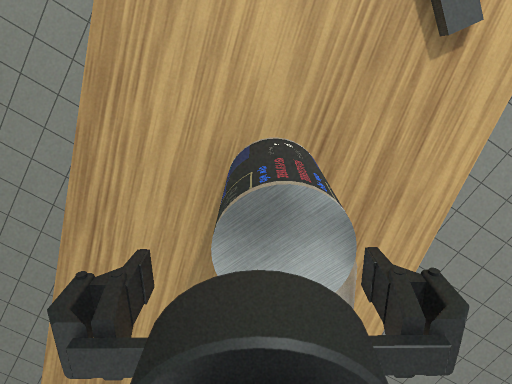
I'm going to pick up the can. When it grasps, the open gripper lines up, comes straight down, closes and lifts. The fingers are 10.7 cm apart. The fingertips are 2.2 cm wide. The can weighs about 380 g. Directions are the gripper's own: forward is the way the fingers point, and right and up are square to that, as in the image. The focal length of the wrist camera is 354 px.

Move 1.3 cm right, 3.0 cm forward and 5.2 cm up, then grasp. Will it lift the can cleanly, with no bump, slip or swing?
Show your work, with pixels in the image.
Open fingertips: [180, 153] and [379, 151]
Their height above the table: 8.3 cm
Way in: clear.
The fingers overlap it by 2.7 cm from their tips.
They meet a corner or a slope.
That's too steep for friction to hold.
Answer: No.

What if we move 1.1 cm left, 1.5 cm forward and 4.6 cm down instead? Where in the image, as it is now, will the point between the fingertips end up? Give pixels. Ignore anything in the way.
[240, 321]

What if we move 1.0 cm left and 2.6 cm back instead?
[236, 299]
